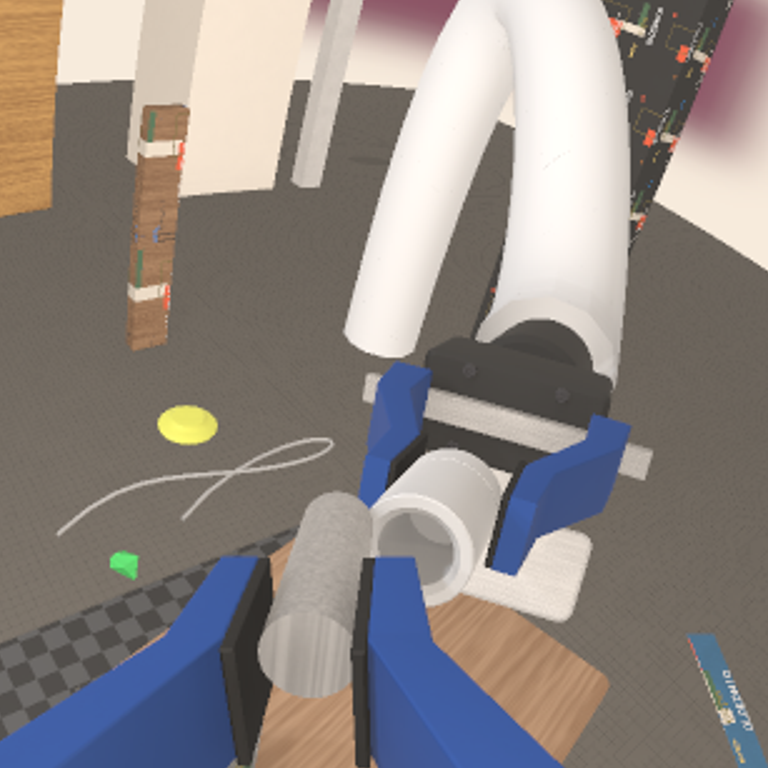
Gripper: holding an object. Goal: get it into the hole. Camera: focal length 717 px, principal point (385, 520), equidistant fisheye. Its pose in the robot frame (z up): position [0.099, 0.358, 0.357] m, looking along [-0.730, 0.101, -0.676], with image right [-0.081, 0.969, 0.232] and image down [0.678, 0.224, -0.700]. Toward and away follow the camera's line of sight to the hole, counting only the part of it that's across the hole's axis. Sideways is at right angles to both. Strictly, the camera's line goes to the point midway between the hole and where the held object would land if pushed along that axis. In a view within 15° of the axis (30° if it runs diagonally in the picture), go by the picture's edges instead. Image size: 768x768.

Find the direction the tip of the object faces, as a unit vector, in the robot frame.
[-0.93, 0.04, -0.37]

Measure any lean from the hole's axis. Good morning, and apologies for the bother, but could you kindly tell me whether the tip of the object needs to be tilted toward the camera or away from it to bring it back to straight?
Toward

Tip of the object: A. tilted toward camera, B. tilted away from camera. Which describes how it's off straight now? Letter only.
B

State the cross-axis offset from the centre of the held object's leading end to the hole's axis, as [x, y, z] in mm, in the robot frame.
[5.2, 15.7, 0.7]

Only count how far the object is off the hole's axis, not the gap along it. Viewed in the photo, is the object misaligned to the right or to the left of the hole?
Left

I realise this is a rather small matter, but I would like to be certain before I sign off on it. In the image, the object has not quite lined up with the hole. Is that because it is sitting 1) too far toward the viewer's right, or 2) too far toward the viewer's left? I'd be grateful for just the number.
2

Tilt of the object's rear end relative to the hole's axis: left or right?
right

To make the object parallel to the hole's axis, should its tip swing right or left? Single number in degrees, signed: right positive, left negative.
13

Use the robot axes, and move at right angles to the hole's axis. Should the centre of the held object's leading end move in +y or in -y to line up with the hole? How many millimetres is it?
+y, 15.7 mm
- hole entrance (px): (413, 553)
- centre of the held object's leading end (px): (337, 525)
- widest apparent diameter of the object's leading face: 70 px
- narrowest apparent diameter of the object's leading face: 65 px
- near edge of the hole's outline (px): (437, 526)
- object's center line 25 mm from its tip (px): (325, 578)
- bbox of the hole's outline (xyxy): [375, 515, 452, 589]
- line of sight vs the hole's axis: 29°
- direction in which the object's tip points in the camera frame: [0.03, -0.37, 0.93]
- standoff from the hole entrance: 2.3 mm
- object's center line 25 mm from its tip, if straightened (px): (285, 576)
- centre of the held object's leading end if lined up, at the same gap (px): (410, 557)
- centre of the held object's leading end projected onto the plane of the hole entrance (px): (341, 521)
